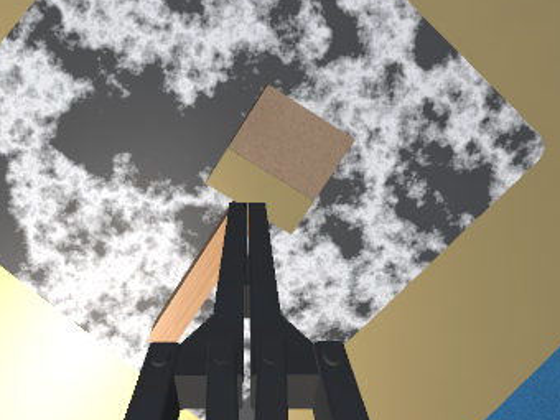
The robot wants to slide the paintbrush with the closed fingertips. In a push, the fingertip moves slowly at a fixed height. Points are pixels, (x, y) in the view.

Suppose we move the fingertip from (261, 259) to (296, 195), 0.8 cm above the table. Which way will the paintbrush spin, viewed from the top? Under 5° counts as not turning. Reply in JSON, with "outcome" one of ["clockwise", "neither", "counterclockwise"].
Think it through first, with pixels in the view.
In the view, it goes mostly up.
The center of mass is at (251, 200).
The push's line passes right of the center of mass.
Pushing up, right of the center of mass, turns it counterclockwise.
Answer: {"outcome": "counterclockwise"}
